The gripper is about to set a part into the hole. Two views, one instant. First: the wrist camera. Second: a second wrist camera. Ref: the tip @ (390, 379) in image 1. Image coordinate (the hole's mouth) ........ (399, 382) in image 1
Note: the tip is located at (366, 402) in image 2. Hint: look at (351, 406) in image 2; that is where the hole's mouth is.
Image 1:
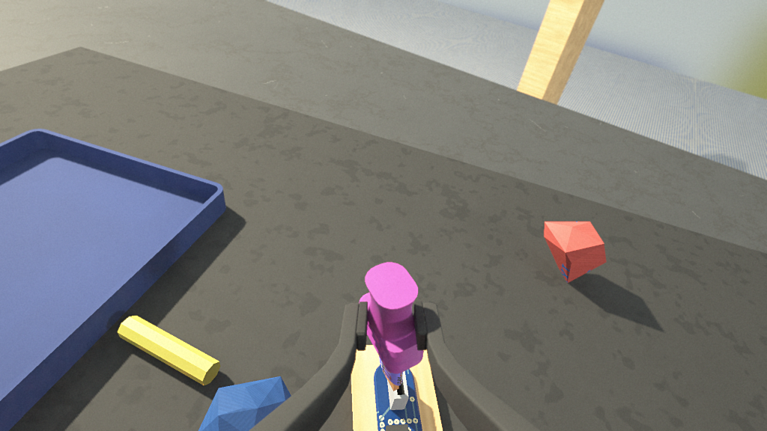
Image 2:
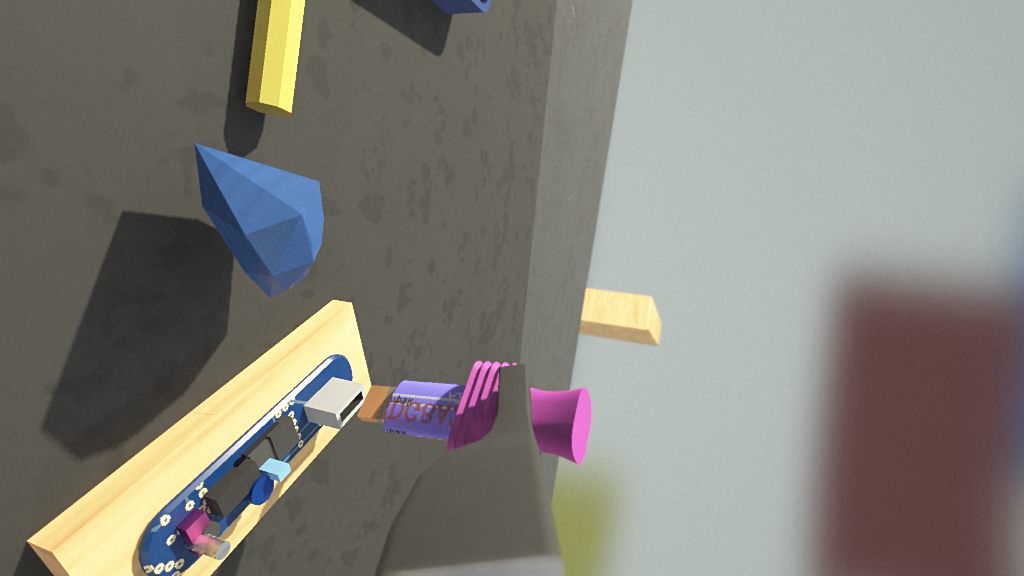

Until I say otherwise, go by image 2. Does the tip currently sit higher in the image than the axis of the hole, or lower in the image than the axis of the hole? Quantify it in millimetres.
Higher, 1.6 mm
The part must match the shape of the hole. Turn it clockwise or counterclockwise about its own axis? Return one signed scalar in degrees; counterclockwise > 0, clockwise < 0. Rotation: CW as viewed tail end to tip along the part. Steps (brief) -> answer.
Across its tip, its midline runs from (359, 417) to (373, 388)
Matched to the hole, that would run from (356, 413) to (375, 392)
So it's rolled about 21° counterclockwise
So: -21
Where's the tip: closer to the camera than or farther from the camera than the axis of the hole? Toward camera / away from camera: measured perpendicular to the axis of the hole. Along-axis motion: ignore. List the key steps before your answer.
Image 2: tip at (366, 402), hole at (351, 406)
Image 1: tip at (390, 379), hole at (399, 382)
Let g be the gap along the axis, d the offset away from image 2's camera, and s the offset downward in image 2
s ≈ -1.6 mm
In image 2 it looks 2.9 mm out along the axis: 0.84 g + 0.55 d = 2.9
In image 1 it looks -0.3 mm out along the axis: 0.46 g + 0.82 d - 0.33 s = -0.3
Solving: g = 6.5 mm, d = -4.7 mm
So: Closer
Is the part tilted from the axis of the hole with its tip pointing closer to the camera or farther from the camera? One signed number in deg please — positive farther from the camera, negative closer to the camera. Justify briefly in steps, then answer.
If it were straight, the part would be seen about 58° from end-on
It's seen about 52° from end-on
Its tail end leans 58 - 52 = 6° closer to the camera, so its tip points farther from the camera
So: +6
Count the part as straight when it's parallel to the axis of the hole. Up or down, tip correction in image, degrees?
Up 6°
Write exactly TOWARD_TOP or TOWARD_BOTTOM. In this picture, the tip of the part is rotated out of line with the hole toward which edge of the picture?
TOWARD_BOTTOM
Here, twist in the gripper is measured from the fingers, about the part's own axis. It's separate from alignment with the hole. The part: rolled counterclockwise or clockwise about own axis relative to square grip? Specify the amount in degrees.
Counterclockwise, 27°
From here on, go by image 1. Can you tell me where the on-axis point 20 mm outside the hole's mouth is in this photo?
(409, 354)
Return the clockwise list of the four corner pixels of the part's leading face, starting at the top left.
(382, 371), (387, 368), (398, 388), (393, 391)
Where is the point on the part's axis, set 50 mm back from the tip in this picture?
(391, 291)
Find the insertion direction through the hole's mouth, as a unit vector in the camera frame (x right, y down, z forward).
[-0.14, 0.74, 0.66]
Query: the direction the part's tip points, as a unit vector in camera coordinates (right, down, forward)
[0.01, 0.74, 0.67]
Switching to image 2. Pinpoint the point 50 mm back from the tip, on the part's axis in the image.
(567, 423)
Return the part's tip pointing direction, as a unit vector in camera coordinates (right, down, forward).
[-0.92, 0.00, 0.40]
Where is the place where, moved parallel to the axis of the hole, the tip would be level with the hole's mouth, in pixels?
(343, 397)
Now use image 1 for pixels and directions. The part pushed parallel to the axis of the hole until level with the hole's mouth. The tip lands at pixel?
(387, 388)
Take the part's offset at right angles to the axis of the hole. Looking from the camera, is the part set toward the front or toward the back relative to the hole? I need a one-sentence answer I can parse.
It is set toward the front.
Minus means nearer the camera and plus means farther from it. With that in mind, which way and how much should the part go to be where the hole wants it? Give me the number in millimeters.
+3.7 mm
